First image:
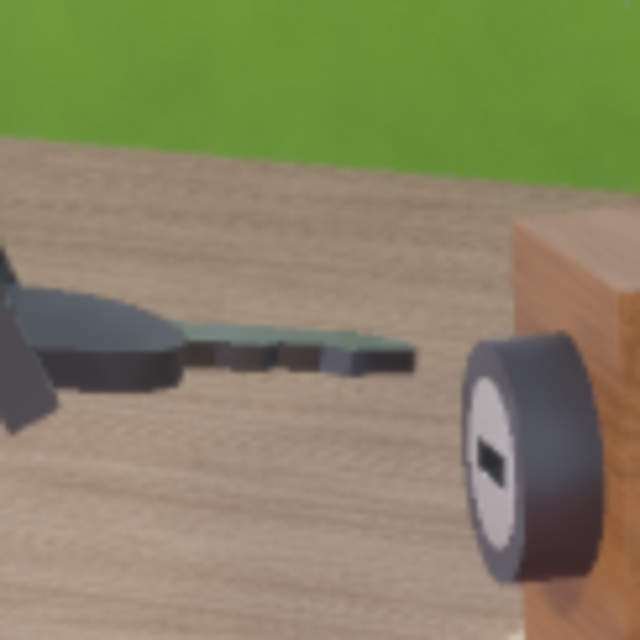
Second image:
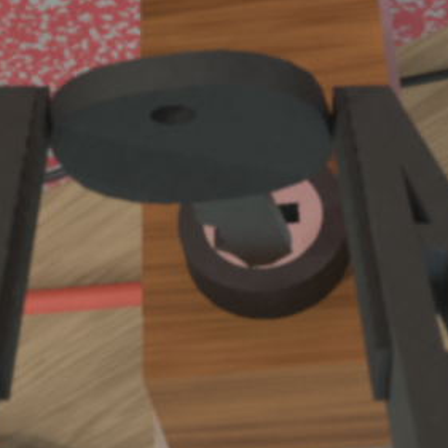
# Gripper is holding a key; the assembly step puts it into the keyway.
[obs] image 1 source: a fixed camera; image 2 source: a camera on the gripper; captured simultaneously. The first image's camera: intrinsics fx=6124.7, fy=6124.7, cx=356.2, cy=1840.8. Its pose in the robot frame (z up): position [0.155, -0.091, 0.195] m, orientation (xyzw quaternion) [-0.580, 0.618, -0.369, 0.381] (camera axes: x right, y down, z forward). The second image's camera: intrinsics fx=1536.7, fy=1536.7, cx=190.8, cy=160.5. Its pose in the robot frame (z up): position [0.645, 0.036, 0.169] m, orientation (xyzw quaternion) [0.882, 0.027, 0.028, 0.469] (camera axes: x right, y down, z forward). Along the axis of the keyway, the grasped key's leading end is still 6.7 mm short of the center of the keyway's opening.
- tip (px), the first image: (411, 358)
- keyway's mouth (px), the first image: (492, 463)
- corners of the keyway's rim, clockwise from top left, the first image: (478, 435), (506, 457), (507, 492), (479, 469)
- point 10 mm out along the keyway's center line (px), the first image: (377, 475)
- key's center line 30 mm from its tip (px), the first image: (68, 338)
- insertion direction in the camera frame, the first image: [0.97, -0.15, 0.21]
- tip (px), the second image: (260, 256)
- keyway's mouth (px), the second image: (262, 216)
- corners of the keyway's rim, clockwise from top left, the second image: (225, 209), (298, 202), (300, 223), (226, 230)
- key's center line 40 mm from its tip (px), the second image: (175, 103)
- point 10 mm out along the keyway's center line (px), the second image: (253, 169)
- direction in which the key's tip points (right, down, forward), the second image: [0.23, 0.39, 0.89]
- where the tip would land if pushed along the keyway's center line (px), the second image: (266, 285)
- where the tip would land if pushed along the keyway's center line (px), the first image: (489, 351)
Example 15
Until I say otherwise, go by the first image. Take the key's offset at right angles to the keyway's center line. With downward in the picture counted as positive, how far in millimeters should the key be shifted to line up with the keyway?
+9.1 mm
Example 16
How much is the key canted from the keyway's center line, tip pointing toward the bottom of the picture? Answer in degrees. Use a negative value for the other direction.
+8
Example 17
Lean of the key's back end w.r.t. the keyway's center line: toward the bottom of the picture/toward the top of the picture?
up
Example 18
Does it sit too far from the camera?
No.
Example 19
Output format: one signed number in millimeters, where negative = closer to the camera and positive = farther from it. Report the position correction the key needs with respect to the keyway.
2.2
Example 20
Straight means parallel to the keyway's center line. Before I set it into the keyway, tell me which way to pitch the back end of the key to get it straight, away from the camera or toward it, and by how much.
Away from the camera by 8°
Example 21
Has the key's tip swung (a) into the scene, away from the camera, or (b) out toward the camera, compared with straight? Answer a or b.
a
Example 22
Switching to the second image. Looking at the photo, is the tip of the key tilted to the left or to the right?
To the right.
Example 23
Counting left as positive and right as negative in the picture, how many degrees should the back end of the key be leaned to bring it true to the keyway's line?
-6°
